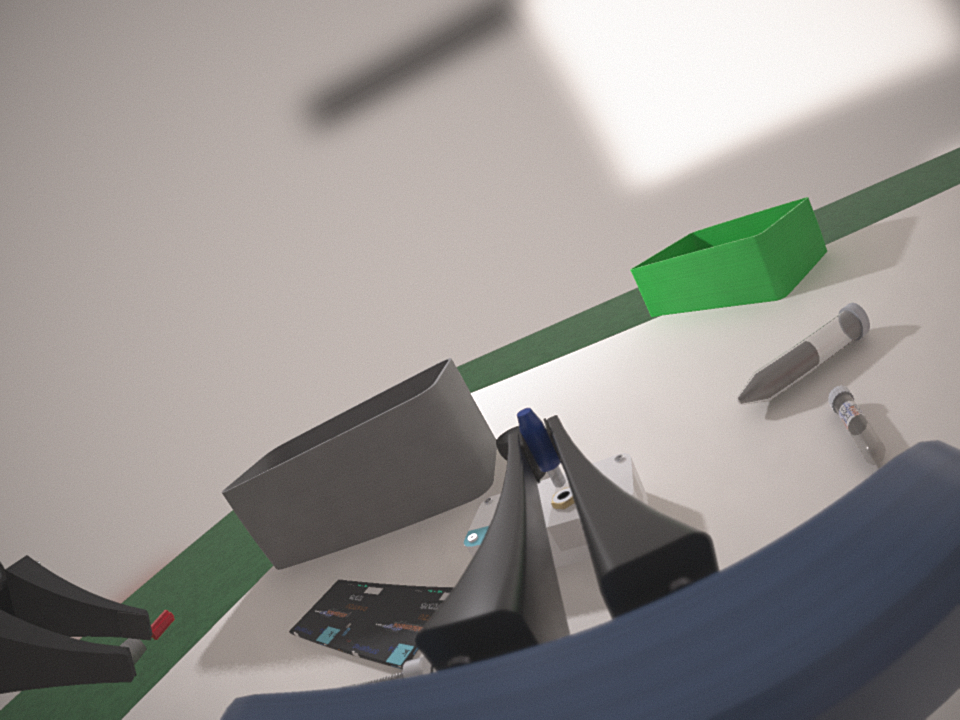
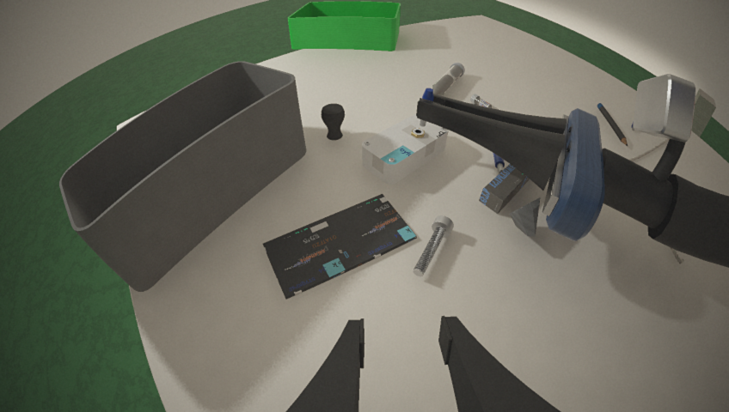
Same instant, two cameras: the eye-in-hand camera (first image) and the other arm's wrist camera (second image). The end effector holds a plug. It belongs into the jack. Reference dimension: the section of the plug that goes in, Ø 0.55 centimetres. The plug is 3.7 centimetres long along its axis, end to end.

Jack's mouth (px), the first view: [563, 495]
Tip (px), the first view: [560, 484]
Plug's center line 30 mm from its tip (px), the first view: [531, 426]
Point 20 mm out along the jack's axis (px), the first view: [544, 458]
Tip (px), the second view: [422, 125]
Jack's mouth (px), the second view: [418, 131]
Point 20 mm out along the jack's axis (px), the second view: [420, 113]
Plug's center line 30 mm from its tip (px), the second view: [428, 97]
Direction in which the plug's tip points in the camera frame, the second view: [-0.04, 0.64, 0.76]
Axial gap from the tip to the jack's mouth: 7 mm
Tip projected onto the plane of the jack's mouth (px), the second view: [421, 131]
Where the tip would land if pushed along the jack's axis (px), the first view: [567, 497]
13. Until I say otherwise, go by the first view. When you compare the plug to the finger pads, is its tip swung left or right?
Right
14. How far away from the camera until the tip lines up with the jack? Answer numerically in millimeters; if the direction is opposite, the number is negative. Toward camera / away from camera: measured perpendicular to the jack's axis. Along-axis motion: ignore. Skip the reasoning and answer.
3
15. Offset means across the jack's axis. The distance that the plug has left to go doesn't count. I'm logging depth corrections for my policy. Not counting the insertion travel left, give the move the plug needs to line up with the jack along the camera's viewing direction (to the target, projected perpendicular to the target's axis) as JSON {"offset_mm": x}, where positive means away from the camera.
{"offset_mm": 3}
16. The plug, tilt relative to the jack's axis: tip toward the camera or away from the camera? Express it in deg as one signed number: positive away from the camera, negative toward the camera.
3
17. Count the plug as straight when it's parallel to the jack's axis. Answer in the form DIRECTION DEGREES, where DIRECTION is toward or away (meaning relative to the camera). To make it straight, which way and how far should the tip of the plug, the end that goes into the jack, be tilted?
toward 3
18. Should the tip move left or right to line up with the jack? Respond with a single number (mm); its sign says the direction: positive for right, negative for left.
-1
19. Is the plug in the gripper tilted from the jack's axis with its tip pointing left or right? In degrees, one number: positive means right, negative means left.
0
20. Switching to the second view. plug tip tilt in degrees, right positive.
-3
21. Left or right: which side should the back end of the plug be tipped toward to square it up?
Left
